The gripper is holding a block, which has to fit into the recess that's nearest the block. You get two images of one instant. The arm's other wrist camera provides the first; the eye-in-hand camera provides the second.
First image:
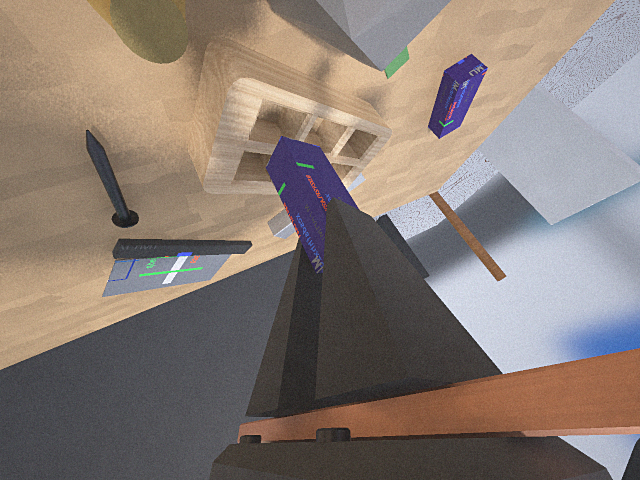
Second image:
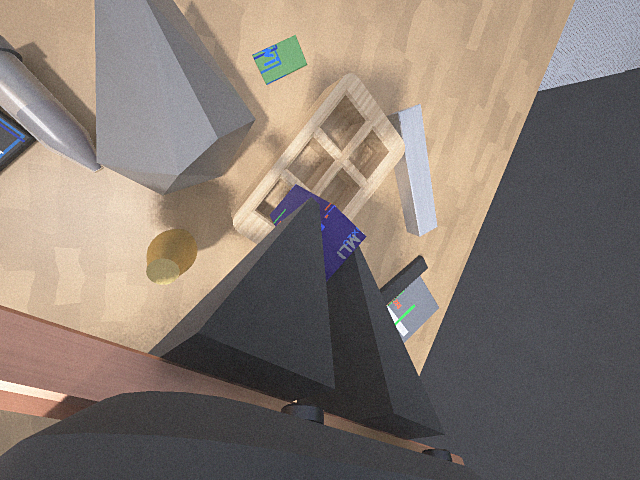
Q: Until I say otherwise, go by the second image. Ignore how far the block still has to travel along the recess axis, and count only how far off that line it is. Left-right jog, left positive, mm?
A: 4.1 mm
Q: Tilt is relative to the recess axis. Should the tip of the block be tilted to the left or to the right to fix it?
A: The tip should be tilted to the left.
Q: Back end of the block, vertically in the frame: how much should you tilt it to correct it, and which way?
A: 2°, up
